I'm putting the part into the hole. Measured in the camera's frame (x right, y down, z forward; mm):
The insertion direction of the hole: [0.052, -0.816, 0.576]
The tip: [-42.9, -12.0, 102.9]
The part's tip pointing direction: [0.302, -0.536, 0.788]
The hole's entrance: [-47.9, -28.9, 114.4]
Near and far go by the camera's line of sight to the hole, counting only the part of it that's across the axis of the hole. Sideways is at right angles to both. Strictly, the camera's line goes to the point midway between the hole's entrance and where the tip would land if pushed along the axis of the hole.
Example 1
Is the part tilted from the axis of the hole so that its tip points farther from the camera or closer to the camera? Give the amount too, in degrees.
Farther, 9 degrees
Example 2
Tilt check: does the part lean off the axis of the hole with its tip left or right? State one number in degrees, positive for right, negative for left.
23
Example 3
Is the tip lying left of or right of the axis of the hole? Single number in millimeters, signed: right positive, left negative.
5.3
